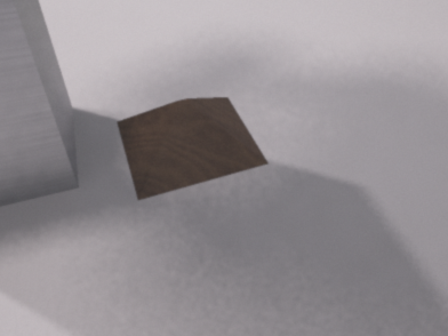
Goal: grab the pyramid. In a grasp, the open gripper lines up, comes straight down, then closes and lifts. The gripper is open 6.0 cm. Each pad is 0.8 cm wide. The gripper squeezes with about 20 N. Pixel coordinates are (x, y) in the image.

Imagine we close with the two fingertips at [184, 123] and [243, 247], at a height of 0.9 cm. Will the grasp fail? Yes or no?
Yes
